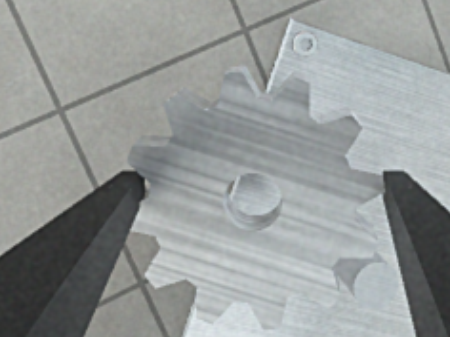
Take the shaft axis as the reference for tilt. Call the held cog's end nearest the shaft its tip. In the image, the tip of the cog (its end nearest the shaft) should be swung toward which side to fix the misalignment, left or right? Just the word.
left

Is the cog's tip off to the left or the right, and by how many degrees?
The right, 15°

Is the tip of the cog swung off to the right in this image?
Yes.

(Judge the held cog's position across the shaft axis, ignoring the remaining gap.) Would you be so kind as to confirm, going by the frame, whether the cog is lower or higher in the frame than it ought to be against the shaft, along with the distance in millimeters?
Higher, 29.5 mm

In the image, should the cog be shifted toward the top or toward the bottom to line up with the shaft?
Toward the bottom

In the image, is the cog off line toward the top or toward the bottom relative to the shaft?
Toward the top

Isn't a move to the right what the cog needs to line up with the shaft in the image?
Yes

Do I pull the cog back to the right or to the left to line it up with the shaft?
right

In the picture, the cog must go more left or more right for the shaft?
More right
